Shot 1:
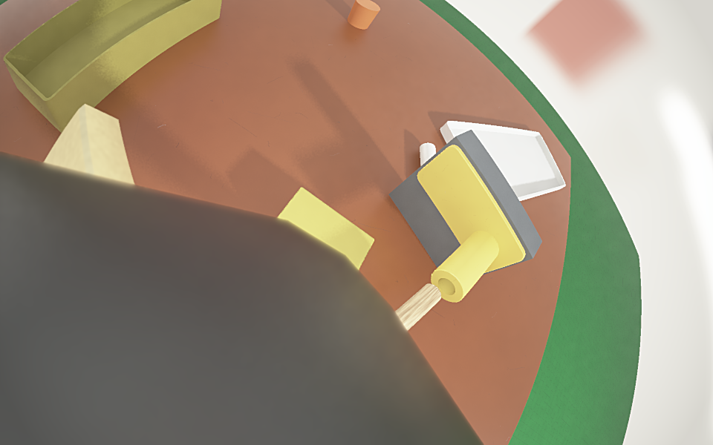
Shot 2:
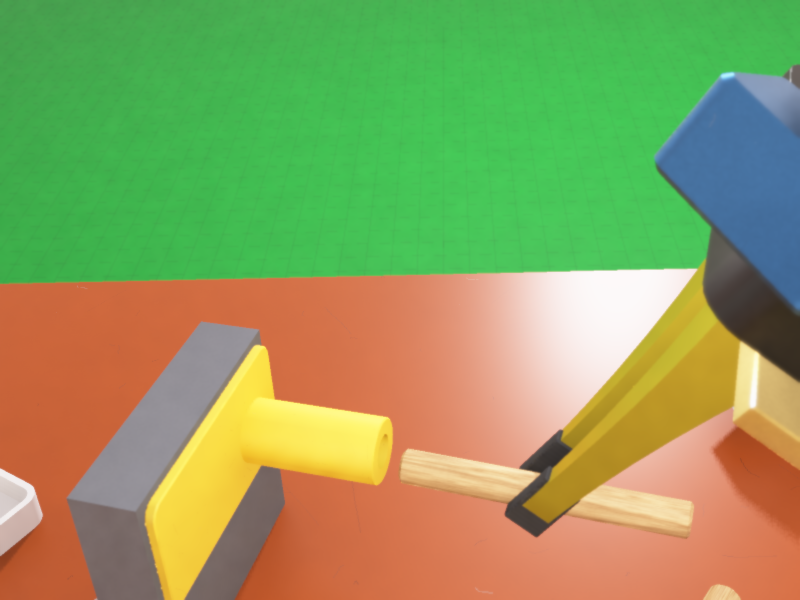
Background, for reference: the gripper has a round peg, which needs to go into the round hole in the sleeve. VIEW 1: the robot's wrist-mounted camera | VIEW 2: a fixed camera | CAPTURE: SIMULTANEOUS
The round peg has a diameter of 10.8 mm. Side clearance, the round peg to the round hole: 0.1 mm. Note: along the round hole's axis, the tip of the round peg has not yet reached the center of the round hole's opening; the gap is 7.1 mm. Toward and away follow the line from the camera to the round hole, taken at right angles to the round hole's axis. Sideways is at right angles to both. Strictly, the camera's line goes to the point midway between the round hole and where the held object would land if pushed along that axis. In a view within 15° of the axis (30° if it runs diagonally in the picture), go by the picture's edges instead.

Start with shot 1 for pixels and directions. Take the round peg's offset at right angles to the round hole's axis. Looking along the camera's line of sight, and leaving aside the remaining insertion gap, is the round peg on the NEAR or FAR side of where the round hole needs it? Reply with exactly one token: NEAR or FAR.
FAR

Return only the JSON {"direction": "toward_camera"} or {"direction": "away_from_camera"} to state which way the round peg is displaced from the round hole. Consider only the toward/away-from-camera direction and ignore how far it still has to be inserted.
{"direction": "away_from_camera"}

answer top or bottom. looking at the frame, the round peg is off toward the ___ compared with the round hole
top

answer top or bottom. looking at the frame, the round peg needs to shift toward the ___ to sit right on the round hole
bottom

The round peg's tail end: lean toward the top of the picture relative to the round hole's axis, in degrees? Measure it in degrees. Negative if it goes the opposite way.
+1
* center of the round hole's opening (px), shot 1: (446, 286)
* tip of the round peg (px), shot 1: (433, 291)
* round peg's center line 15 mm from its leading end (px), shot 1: (415, 308)
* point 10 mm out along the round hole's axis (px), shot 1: (435, 297)
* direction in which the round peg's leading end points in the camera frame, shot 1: [0.74, -0.42, 0.52]
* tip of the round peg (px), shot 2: (403, 465)
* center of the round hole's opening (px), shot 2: (383, 451)
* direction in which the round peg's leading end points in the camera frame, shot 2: [-0.95, -0.14, 0.27]
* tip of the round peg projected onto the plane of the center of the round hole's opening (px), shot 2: (381, 461)
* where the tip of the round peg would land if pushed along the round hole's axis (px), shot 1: (441, 283)

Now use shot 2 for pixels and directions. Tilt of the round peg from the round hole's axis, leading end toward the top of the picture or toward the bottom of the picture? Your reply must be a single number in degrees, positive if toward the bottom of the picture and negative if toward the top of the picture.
-1
